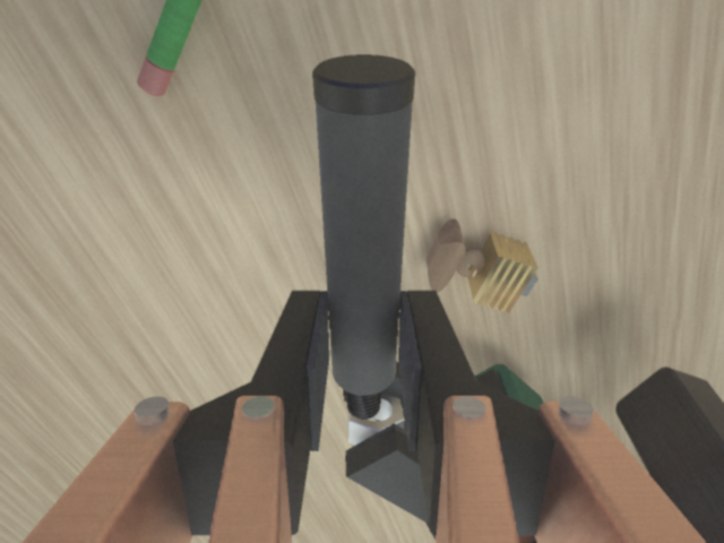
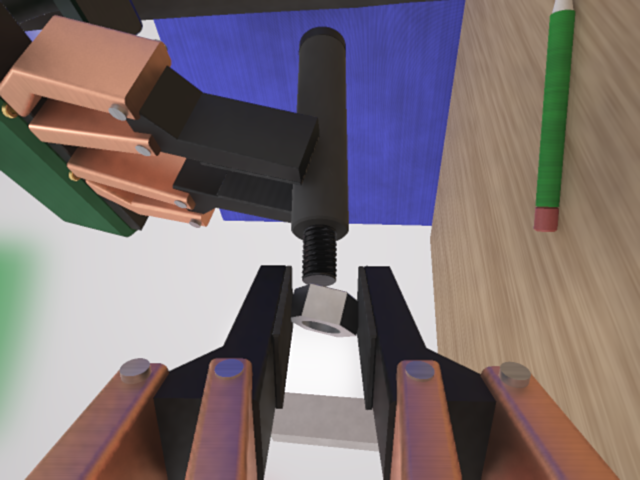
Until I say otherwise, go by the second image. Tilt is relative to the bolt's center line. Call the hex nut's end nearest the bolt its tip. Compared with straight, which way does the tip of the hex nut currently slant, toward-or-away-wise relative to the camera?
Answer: Toward the camera

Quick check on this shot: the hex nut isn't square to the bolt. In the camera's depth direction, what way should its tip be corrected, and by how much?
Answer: Away from the camera, 3°

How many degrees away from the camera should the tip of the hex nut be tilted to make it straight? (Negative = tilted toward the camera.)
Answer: 3°

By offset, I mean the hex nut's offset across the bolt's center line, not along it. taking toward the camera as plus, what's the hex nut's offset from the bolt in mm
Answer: +4 mm

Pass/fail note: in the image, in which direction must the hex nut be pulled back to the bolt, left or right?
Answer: Left

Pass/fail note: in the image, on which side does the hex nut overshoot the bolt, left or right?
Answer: Right

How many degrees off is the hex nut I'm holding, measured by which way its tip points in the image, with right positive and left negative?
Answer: 14°
